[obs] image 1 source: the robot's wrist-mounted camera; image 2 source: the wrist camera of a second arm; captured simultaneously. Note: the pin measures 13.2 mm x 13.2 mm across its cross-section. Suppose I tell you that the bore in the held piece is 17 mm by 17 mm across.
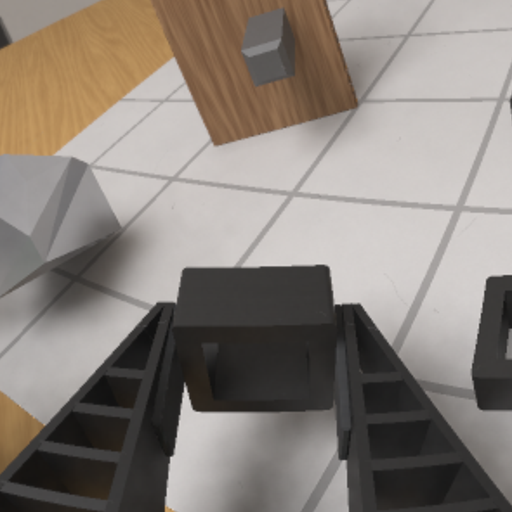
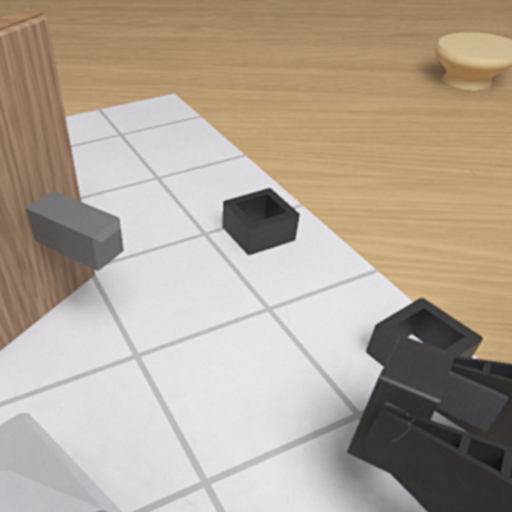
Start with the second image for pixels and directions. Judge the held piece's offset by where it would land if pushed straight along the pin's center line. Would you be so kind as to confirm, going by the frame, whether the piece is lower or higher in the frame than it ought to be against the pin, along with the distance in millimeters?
Lower, 7 mm
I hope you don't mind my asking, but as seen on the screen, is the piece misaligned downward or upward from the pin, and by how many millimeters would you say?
Downward, 7 mm
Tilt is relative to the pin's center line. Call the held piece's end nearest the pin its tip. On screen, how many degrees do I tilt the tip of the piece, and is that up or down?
2.1°, up
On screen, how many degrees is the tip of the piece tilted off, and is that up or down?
2.1°, down
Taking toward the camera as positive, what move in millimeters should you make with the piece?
7 mm
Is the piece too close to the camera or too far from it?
Too far
